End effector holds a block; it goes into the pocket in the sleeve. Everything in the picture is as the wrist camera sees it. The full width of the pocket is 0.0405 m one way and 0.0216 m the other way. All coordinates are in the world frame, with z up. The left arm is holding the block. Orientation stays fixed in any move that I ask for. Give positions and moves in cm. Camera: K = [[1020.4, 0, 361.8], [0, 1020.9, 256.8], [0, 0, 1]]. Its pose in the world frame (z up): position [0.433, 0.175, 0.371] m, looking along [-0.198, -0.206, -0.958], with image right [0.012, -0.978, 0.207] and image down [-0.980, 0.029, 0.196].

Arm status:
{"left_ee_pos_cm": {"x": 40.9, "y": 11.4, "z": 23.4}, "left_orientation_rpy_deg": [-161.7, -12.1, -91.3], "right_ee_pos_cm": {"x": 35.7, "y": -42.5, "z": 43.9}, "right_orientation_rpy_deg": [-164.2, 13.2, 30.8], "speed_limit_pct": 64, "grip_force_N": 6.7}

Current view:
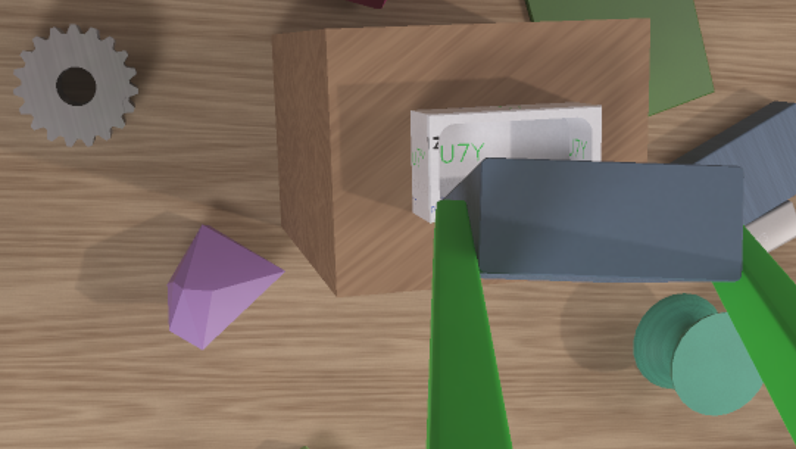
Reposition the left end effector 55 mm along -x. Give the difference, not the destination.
{"x": -5.5, "y": 0.0, "z": 0.0}
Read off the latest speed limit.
64%
